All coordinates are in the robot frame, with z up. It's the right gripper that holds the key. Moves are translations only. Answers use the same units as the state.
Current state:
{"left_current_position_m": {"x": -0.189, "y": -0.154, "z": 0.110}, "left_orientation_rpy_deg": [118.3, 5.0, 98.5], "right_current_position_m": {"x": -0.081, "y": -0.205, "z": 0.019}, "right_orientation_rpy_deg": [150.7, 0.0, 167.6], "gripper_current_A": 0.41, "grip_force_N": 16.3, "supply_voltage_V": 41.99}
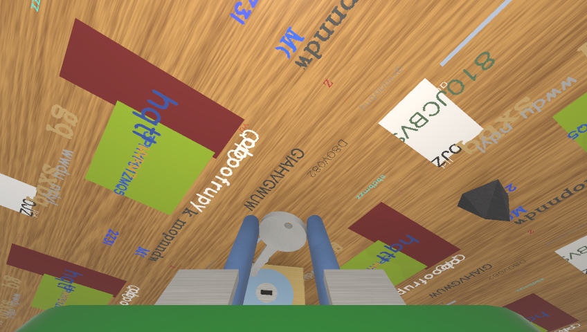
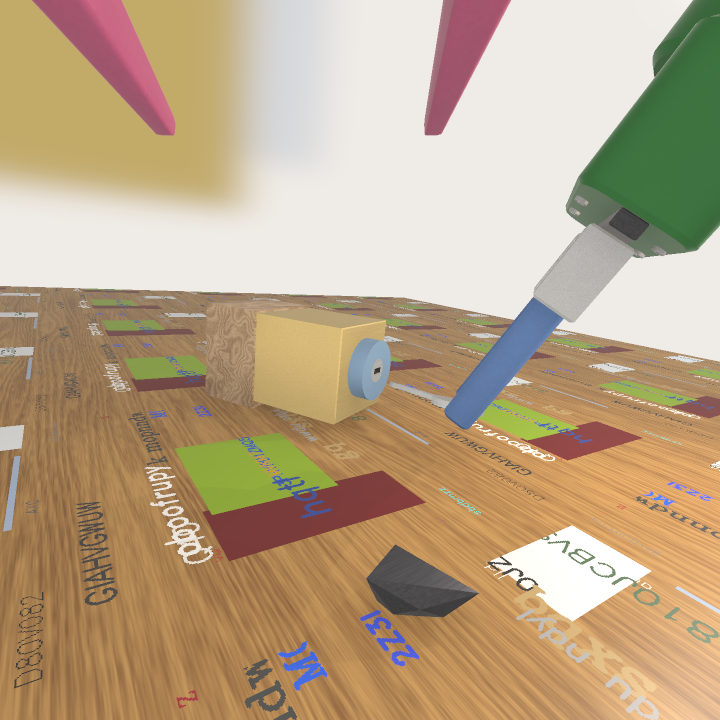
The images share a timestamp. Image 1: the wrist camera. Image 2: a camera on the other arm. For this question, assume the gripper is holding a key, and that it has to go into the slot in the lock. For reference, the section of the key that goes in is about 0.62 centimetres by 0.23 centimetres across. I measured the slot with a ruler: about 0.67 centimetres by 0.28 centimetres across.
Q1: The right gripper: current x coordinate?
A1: -0.081 m
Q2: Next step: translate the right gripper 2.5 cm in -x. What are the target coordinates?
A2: {"x": -0.106, "y": -0.205, "z": 0.019}
